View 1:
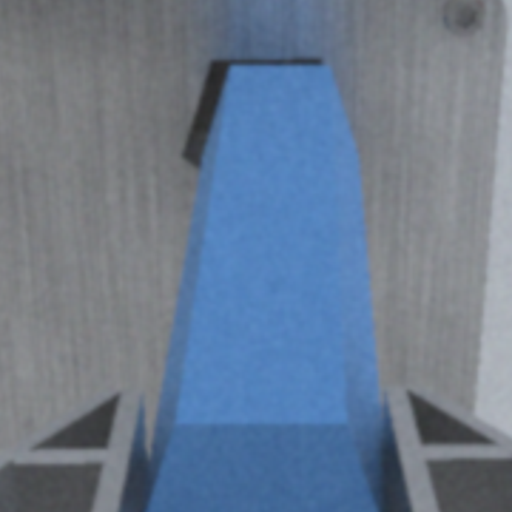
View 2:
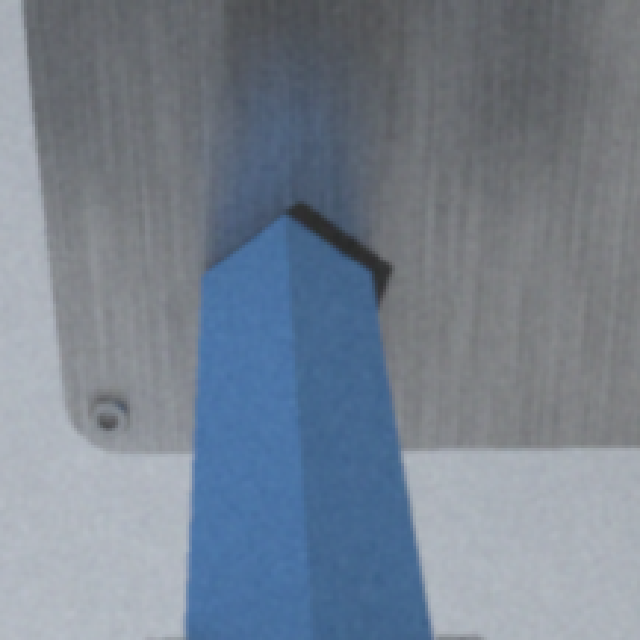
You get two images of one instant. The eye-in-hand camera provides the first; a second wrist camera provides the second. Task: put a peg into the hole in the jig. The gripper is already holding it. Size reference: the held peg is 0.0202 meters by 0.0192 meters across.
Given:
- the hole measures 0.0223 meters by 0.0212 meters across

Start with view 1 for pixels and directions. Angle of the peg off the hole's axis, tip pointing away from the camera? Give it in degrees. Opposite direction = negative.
2

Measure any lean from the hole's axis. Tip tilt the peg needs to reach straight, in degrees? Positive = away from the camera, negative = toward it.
-2°

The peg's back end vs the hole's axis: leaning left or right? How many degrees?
Left, 1°

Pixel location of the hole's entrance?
[266, 131]

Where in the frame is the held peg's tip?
[280, 131]

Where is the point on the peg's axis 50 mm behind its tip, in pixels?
[272, 296]

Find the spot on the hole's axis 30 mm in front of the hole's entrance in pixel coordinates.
[265, 229]

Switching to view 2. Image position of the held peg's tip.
[286, 300]

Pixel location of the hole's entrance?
[301, 297]

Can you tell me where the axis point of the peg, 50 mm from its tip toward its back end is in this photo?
[299, 517]

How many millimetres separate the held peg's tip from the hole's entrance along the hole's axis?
0.6 mm

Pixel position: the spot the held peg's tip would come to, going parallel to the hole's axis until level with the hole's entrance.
[286, 298]

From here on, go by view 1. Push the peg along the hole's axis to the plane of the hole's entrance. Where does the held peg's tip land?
[280, 129]

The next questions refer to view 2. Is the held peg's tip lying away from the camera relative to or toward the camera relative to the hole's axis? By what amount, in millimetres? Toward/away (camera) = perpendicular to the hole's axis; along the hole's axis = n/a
Away, 0.1 mm
